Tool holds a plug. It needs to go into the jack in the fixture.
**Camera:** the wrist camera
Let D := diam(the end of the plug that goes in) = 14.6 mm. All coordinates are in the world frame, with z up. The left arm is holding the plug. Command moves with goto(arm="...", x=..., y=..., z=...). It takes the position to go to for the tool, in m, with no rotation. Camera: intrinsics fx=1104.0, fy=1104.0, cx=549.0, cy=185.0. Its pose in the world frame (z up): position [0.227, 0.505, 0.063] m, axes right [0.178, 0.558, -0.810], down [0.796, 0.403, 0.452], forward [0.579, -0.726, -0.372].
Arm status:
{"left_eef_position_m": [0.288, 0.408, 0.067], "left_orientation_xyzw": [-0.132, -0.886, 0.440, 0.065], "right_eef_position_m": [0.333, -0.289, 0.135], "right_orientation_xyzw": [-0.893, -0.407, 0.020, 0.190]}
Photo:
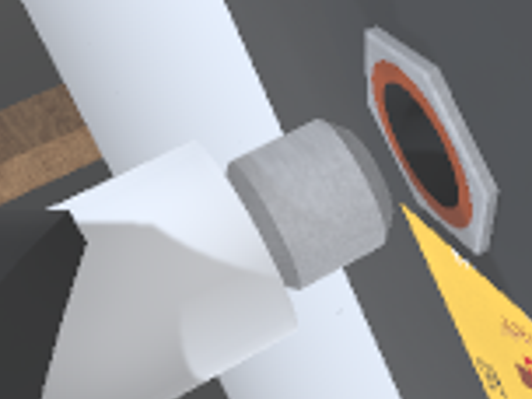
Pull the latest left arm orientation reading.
[-0.132, -0.886, 0.440, 0.065]
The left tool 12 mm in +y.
goto(arm="left", x=0.288, y=0.420, z=0.067)
